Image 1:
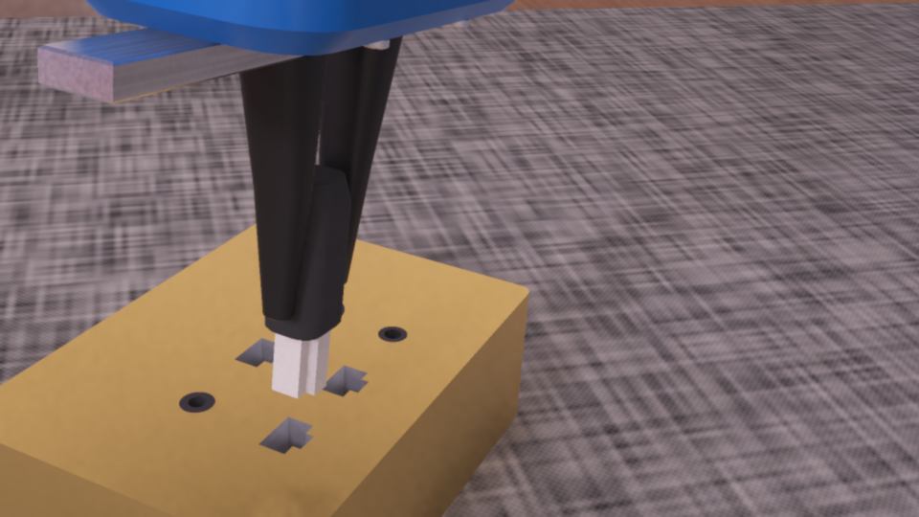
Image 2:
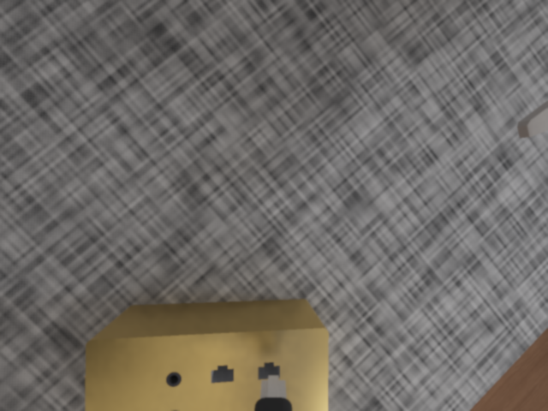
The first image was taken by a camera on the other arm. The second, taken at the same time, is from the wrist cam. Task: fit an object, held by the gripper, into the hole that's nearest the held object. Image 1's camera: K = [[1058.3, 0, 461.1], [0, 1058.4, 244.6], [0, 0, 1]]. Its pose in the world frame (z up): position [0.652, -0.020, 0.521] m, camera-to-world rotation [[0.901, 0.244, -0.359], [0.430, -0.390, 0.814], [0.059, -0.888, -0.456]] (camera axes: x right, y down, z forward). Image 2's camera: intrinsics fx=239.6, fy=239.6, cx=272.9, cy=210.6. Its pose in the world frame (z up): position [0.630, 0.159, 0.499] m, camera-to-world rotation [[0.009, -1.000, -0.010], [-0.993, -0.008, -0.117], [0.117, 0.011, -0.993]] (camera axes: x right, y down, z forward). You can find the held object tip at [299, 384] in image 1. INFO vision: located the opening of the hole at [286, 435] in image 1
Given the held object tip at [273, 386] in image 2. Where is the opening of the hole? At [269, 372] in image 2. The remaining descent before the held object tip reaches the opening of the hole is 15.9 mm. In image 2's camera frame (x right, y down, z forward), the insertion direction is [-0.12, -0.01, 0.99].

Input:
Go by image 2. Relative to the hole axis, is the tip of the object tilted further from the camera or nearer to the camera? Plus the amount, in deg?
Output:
1.6° further
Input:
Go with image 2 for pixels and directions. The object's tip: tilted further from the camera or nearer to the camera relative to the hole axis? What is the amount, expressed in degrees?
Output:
1.6° further
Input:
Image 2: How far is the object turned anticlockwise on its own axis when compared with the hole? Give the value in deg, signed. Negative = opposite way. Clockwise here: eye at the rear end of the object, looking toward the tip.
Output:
0.5
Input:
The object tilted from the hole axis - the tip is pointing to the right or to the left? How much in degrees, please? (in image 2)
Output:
6.5° right
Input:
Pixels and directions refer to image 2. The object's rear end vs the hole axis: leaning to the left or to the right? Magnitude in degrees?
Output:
6.5° left
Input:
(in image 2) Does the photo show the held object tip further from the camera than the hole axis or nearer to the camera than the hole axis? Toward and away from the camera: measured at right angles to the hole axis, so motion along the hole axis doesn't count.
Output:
nearer
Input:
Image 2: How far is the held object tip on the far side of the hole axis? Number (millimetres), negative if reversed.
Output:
-3.9
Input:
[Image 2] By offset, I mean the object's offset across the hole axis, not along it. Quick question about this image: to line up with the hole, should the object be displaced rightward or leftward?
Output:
It should be displaced leftward.
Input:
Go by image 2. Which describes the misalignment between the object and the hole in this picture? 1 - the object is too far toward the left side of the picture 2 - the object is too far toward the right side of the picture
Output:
2
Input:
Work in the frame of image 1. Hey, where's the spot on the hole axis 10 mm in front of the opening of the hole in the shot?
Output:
[285, 399]
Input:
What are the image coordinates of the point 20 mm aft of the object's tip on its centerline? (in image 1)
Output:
[304, 303]
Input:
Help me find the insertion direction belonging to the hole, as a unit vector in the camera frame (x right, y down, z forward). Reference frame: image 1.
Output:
[-0.06, 0.89, 0.46]
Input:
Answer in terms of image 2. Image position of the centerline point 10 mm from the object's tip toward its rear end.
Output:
[273, 402]
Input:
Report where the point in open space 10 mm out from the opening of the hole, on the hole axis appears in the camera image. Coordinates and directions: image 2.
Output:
[271, 385]
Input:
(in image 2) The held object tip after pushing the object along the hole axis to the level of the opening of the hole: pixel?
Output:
[270, 365]
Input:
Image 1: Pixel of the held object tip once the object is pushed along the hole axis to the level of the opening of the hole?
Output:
[299, 441]
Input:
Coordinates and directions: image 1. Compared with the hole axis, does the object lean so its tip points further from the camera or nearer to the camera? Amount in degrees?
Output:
5.2° nearer
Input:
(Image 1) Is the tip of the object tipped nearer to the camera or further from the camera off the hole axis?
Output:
nearer
